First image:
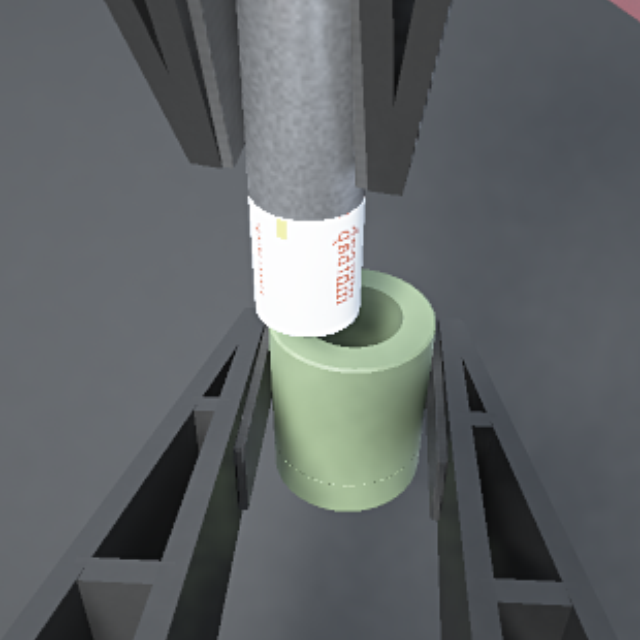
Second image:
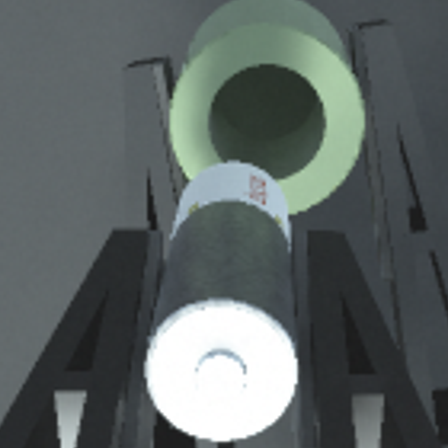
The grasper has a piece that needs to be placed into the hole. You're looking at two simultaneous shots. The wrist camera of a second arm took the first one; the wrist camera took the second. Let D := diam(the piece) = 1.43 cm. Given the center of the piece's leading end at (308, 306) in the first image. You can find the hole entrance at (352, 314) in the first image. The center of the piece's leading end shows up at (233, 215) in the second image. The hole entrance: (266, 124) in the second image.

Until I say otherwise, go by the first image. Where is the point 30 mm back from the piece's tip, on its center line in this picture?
(306, 92)
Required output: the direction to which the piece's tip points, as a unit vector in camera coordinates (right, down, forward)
[-0.06, 0.73, 0.68]
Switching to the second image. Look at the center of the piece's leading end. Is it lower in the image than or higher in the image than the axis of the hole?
Lower
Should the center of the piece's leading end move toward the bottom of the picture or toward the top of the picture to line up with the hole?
Up
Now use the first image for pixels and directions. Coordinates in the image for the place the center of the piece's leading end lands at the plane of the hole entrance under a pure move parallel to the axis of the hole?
(308, 351)
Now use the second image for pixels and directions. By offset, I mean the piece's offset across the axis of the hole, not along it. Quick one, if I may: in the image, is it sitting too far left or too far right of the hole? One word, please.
left
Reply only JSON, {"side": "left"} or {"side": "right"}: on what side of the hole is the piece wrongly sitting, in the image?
{"side": "left"}
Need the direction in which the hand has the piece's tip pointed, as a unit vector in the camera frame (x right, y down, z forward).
[0.02, -0.41, 0.91]
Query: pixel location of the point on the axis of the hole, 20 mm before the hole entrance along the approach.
(267, 161)
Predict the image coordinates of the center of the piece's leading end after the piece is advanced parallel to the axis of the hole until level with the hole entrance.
(234, 197)
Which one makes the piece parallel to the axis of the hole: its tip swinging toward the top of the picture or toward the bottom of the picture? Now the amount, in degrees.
0 deg
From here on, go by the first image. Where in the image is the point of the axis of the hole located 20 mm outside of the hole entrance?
(357, 199)
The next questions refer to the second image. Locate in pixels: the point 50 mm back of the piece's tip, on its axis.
(221, 373)
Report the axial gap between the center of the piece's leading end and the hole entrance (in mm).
8 mm
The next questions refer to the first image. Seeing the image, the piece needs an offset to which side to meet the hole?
The right
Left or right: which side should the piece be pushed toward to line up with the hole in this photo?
right
